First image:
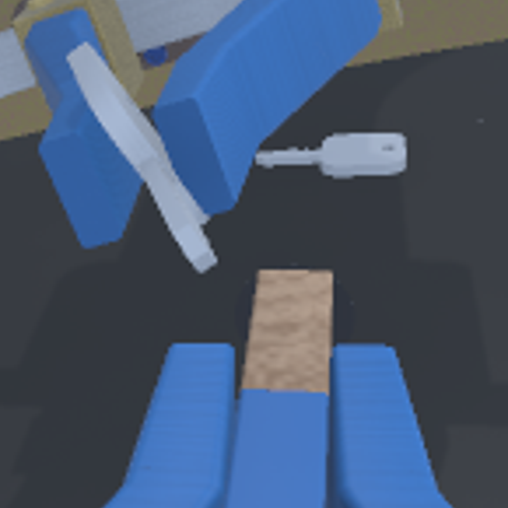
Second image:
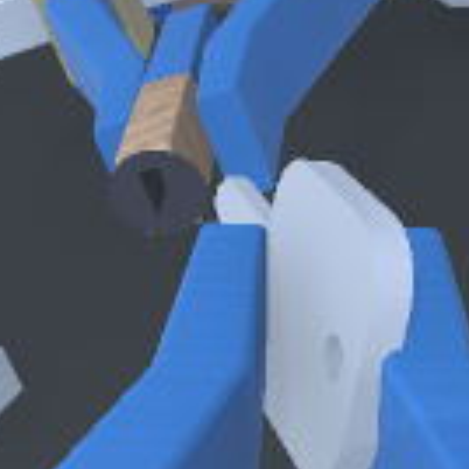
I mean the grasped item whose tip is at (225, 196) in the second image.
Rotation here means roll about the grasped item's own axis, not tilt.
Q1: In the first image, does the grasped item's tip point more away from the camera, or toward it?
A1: toward

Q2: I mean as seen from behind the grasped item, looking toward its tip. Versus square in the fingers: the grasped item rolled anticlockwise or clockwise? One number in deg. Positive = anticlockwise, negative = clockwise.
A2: -10

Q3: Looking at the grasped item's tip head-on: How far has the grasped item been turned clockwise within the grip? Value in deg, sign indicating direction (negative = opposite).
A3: -10

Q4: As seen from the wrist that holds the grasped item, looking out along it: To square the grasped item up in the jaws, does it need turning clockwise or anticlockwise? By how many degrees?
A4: anticlockwise, 10°
